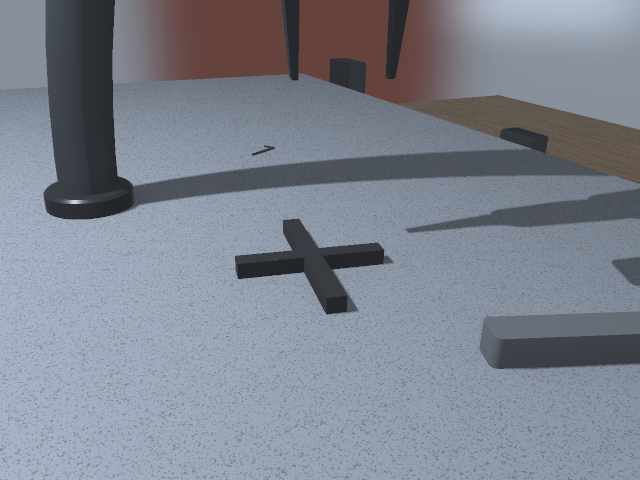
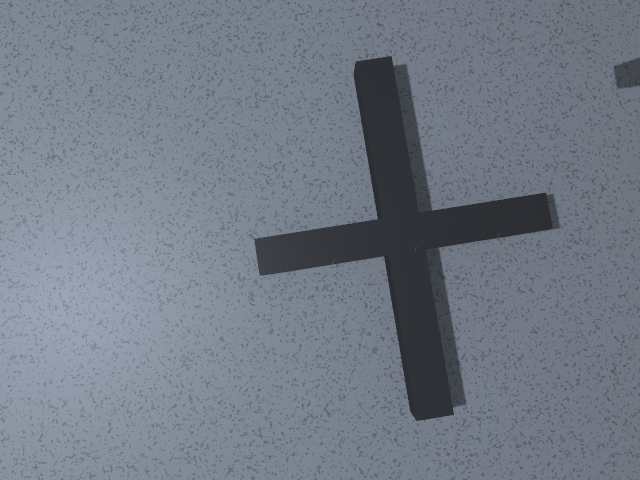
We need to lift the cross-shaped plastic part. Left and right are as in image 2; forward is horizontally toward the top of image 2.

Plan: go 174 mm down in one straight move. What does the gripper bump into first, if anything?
The cross-shaped plastic part
